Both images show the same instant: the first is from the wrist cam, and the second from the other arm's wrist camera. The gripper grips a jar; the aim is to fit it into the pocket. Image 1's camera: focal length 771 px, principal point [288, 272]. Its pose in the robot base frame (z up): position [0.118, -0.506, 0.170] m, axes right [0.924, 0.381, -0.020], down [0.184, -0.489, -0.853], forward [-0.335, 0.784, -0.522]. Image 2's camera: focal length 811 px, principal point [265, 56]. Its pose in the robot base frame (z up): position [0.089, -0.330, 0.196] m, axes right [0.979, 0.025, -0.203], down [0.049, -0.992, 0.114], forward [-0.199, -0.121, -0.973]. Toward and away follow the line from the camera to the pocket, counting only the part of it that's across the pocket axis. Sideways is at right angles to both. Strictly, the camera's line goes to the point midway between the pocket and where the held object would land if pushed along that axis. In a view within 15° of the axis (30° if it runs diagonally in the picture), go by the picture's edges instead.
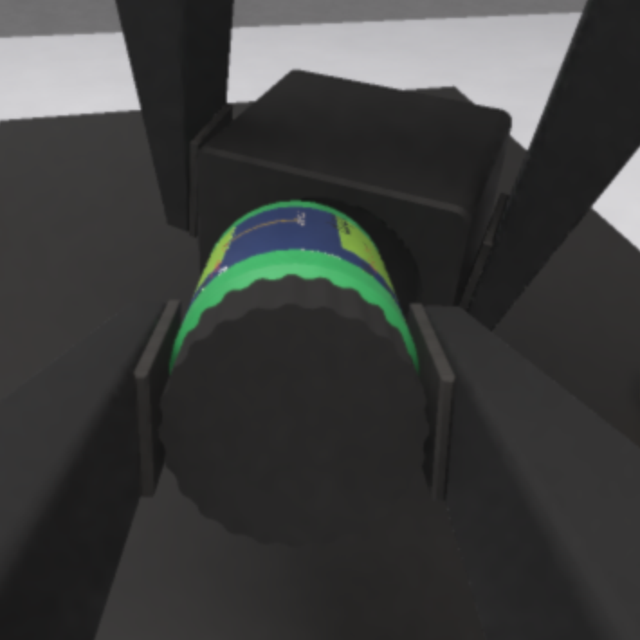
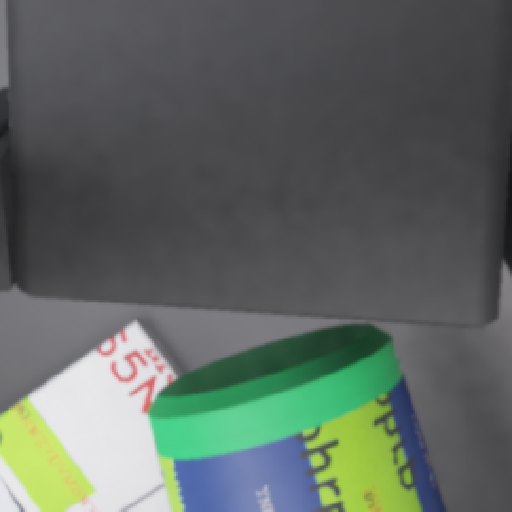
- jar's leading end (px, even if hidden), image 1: [295, 288]
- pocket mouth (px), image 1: [332, 278]
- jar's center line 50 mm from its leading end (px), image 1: [293, 402]
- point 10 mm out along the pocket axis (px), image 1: [316, 304]
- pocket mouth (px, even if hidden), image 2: [293, 240]
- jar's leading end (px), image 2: [266, 357]
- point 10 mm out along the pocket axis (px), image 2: [291, 303]
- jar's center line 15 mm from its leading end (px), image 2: [296, 466]
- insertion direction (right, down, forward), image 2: [0.02, -0.99, -0.16]
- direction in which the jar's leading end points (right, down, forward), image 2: [-0.28, -0.94, 0.21]
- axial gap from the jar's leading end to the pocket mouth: 15.2 mm
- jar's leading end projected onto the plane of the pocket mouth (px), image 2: [268, 257]
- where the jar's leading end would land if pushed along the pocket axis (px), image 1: [321, 249]

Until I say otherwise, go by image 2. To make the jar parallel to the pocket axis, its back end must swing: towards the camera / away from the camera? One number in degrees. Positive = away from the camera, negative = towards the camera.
22

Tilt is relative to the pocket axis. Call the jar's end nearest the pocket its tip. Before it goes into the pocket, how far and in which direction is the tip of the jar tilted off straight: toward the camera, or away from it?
22° away from the camera

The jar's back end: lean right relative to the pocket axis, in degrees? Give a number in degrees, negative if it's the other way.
18

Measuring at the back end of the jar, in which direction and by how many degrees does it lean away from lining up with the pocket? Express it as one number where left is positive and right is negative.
-18°

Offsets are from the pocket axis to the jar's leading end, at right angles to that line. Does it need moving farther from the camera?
Yes.

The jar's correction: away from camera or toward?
Away from the camera.
